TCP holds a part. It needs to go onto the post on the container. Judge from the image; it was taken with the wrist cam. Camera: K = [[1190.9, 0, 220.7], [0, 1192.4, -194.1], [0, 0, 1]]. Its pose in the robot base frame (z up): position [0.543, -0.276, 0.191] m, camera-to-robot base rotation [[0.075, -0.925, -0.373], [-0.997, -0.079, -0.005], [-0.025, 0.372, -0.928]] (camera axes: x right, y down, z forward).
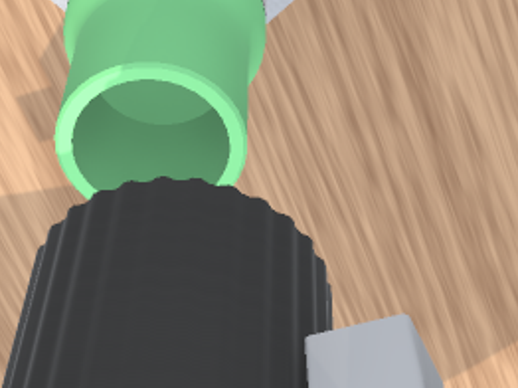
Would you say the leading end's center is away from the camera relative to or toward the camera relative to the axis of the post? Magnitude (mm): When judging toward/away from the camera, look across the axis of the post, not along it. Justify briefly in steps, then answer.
Leading end at [180, 294], post at [150, 146]
Gap along the axis ≈ 27.5 mm
Pushed straight on, it lands at [192, 133]
Its miss has a component of 16.6 px toward the camera
Scale that way ≈ 6.37 px/mm
Offset = 16.6 / 6.37 = 2.6 mm
So: 2.6 mm toward
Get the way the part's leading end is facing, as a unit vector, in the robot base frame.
[0.04, -0.03, -1.00]
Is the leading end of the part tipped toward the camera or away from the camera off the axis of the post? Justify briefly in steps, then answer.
Leading end at [180, 294]
10 mm back along its center line: [172, 373]
If it were straight, that would be at [175, 370]
The difference has a component of 3.3 px away from the camera
At about 7.54 px/mm, that's 3.3 / 7.54 = 0.4 mm
Its back end leans asin(0.4 / 10) = 2° that way, so its leading end points toward the camera
So: toward
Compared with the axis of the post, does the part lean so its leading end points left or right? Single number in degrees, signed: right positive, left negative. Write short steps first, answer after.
Leading end at [180, 294]
10 mm back along its center line: [172, 373]
If it were straight, that would be at [175, 370]
The difference has a component of 2.5 px left
At about 10.02 px/mm, that's 2.5 / 10.02 = 0.2 mm
Its back end leans asin(0.2 / 10) = 1° that way, so its leading end points right
So: 1
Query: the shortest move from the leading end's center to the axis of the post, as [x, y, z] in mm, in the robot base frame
[-2.5, 5.3, 0.0]
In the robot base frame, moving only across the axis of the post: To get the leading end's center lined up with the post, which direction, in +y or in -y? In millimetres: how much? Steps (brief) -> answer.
Move right ≈ -5.3 mm, along [-0.02, -1.00, 0.00]
Move away from the camera ≈ 2.6 mm, along [-1.00, 0.02, 0.00]
y: -5.3 × -1.0 + 2.6 × 0.02 = 5.4 mm
So: 5.4 mm +y
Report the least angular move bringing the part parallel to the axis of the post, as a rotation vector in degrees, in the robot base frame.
[1, 2, 0]
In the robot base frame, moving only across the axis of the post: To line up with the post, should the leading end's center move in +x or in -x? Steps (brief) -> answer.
Move right ≈ -5.3 mm, along [-0.02, -1.00, 0.00]
Move away from the camera ≈ 2.6 mm, along [-1.00, 0.02, 0.00]
x: -5.3 × -0.02 + 2.6 × -1.0 = -2.5 mm
So: -x
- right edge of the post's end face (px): [243, 155]
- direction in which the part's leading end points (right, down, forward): [0.05, -0.41, 0.91]
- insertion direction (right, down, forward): [0.02, -0.37, 0.93]
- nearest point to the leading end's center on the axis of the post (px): [130, 308]
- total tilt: 3°
